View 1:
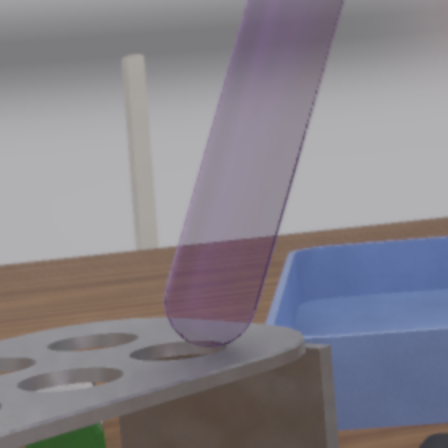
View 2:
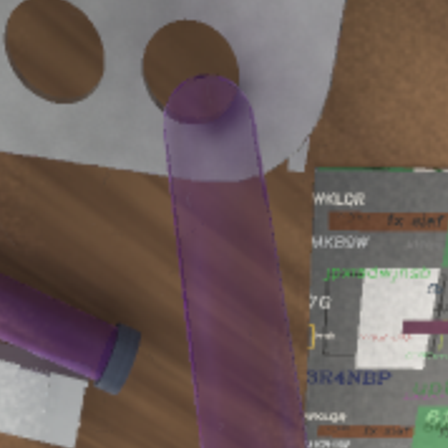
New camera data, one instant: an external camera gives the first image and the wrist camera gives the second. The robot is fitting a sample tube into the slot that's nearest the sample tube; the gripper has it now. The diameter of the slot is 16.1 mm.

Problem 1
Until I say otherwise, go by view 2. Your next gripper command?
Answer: Swing the sample tube's rear end 12.3° left and 17.0° toward the camera, pivoting on its tip. Move the sample tube 2.7 mm left and 2.0 mm toward the camera. Then push it straight in.
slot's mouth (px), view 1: [178, 350]
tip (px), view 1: [198, 343]
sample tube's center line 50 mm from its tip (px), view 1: [281, 52]
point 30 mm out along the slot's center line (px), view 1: [164, 168]
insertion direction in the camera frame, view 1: [0.08, 1.00, -0.04]
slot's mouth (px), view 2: [190, 74]
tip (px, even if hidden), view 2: [204, 92]
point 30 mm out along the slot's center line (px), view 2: [176, 164]
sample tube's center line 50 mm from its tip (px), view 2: [240, 348]
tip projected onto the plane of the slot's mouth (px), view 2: [204, 90]
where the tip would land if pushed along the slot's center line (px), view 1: [198, 348]
